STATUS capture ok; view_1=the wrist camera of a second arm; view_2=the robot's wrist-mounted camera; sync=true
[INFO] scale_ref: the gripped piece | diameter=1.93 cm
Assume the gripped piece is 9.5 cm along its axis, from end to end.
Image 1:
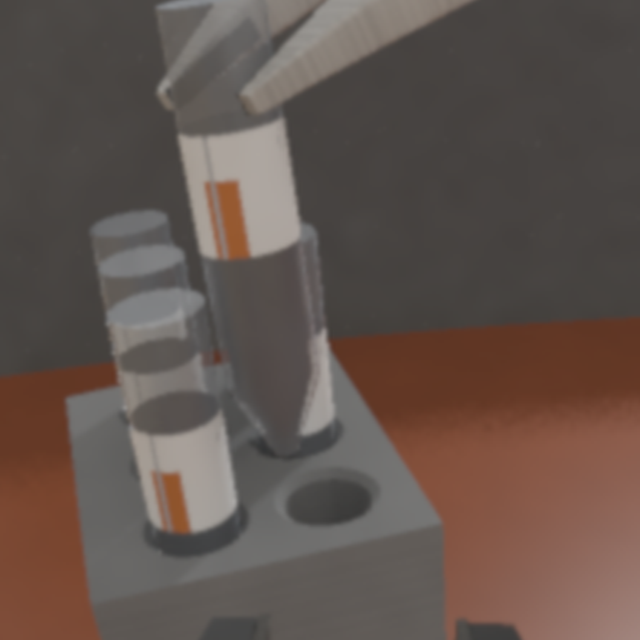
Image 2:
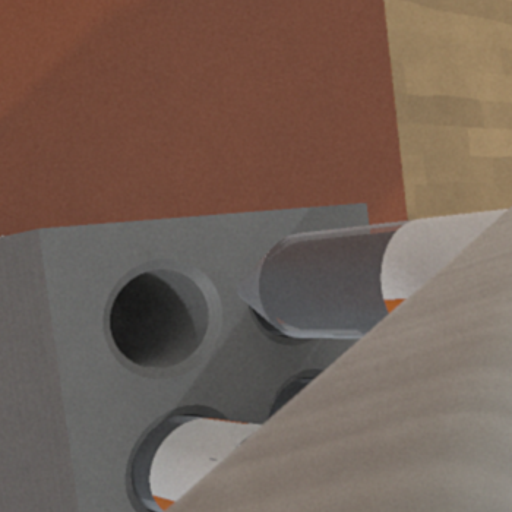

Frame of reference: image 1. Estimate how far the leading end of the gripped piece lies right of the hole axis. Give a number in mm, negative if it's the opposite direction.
-7.7
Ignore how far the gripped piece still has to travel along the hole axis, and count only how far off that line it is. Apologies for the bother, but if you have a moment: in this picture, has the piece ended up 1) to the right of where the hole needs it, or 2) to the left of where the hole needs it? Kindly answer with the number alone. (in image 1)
2
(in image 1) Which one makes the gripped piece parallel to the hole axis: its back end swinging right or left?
Right
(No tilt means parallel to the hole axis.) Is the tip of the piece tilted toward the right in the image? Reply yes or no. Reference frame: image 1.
yes
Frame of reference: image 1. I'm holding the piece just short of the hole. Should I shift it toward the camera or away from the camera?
I should shift it away from the camera.
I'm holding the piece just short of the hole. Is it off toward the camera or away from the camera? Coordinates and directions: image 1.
It's off toward the camera.
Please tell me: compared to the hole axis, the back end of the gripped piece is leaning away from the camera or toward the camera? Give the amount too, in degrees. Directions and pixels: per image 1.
0 degrees
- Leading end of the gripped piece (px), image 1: [286, 450]
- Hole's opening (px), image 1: [327, 495]
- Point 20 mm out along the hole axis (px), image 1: [319, 418]
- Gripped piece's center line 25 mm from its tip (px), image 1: [267, 344]
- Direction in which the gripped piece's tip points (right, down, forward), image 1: [0.11, 0.80, 0.59]
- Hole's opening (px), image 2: [166, 318]
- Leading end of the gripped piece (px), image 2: [247, 288]
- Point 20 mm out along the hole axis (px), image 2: [220, 316]
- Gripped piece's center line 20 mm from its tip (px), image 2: [313, 284]
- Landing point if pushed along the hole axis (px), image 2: [204, 291]
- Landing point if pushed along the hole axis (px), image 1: [294, 513]
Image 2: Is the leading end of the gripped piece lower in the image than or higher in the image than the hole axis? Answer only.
Higher
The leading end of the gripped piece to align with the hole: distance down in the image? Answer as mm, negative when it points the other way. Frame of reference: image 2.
5.2
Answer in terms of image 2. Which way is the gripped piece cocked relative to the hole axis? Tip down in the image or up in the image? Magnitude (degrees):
Up, 1 degree
